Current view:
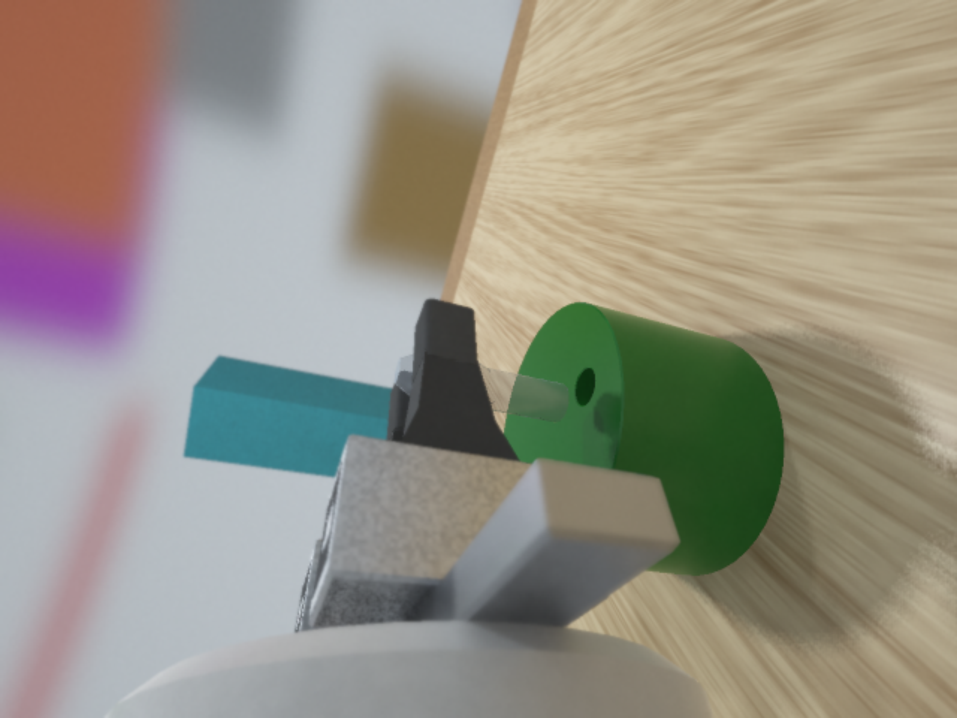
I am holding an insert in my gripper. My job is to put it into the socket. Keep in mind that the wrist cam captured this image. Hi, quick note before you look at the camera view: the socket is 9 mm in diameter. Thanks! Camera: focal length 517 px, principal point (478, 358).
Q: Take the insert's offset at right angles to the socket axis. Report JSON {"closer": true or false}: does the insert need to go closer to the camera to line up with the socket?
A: {"closer": false}
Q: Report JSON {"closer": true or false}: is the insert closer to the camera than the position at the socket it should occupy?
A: {"closer": true}
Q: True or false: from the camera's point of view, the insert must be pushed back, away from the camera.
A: True
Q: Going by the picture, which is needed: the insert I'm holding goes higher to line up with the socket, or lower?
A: higher
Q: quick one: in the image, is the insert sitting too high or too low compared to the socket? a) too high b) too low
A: b
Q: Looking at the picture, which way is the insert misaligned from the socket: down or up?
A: Down
